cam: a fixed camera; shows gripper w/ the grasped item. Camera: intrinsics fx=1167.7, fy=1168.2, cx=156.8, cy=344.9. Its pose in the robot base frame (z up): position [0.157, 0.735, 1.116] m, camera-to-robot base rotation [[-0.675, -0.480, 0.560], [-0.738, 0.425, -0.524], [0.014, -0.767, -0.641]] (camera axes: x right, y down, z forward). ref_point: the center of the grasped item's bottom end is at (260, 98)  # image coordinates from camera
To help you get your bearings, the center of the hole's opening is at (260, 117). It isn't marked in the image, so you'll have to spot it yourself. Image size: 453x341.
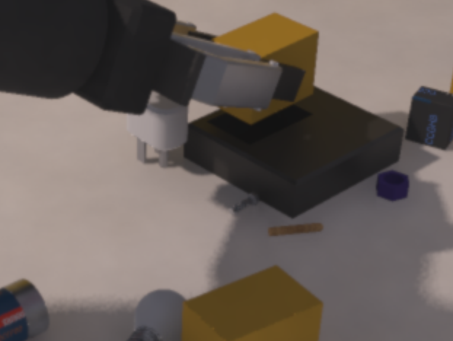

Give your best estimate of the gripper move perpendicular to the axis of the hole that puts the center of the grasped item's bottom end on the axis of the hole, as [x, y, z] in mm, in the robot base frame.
[-3.8, 3.6, 0.0]

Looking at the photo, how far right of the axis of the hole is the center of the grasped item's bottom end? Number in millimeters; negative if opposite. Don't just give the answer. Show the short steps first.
Bottom at (260, 98), hole at (260, 117)
Gap along the axis ≈ 9.0 mm
Pushed straight in, it lands at (259, 113)
Its miss has a component of 0.9 px left
Scale that way ≈ 1.83 px/mm
Offset = 0.9 / 1.83 = 0.5 mm
Answer: -0.5

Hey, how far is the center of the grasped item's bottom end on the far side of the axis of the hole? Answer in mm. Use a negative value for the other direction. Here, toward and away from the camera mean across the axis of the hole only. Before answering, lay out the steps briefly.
Bottom at (260, 98), hole at (260, 117)
Gap along the axis ≈ 9.0 mm
Pushed straight in, it lands at (259, 113)
Its miss has a component of 4.6 px away from the camera
Scale that way ≈ 0.89 px/mm
Offset = 4.6 / 0.89 = 5.2 mm
Answer: +5.2

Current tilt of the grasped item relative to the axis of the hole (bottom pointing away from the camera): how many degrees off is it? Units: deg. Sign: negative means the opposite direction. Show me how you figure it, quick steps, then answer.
If it were straight, the grasped item would be seen about 62° from end-on
It's seen about 62° from end-on
Its top leans 62 - 62 = 0°
Answer: 0

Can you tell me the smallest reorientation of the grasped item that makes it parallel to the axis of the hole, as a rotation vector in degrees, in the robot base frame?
[1, 0, 0]

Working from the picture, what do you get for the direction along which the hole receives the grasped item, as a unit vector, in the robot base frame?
[0.00, 0.00, -1.00]

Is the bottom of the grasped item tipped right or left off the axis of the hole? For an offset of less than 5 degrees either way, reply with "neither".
neither

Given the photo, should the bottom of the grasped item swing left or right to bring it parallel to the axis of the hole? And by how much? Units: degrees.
Left, 1 degree

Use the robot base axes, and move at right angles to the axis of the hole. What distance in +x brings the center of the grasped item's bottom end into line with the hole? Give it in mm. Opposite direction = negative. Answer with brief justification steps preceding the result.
Move right ≈ 0.5 mm, along [-0.75, -0.66, 0.00]
Move away from the camera ≈ -5.2 mm, along [0.66, -0.75, 0.00]
x: 0.5 × -0.75 + -5.2 × 0.66 = -3.8 mm
Answer: -3.8
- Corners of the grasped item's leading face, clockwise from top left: (208, 102), (270, 73), (313, 94), (250, 124)
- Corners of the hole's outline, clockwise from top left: (206, 121), (269, 92), (313, 114), (249, 145)
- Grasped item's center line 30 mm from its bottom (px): (264, 47)
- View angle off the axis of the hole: 61 degrees
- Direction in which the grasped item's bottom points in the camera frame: [0.00, 0.76, 0.65]
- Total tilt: 1 degree
